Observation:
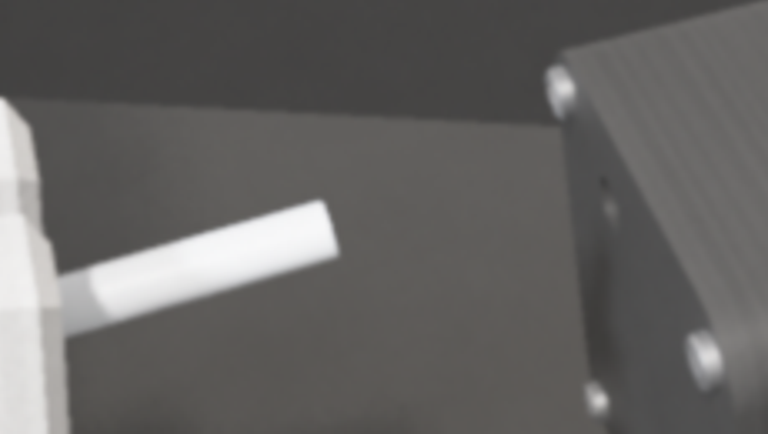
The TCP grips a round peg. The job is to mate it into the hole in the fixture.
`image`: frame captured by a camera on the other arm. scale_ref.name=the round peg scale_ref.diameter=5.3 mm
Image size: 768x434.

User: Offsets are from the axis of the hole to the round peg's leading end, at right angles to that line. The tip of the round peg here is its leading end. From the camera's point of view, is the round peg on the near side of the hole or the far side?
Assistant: The near side.

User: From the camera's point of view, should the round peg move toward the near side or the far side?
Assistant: Toward the far side.

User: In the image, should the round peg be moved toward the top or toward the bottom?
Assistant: Bottom

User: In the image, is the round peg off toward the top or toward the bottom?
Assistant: Top
